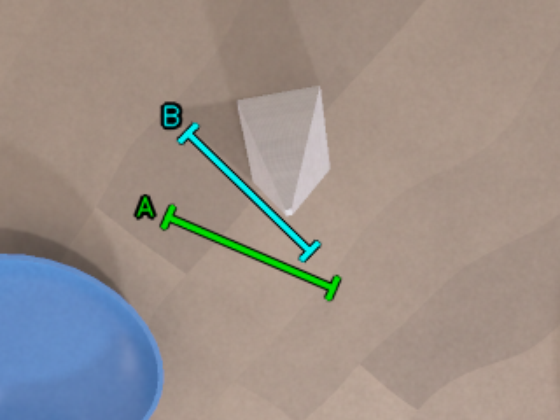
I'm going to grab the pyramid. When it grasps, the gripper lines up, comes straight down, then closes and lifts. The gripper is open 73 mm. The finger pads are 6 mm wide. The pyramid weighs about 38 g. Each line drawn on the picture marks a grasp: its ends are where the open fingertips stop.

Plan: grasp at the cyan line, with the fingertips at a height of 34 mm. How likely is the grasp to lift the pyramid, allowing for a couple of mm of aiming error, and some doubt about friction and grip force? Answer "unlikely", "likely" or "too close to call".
unlikely
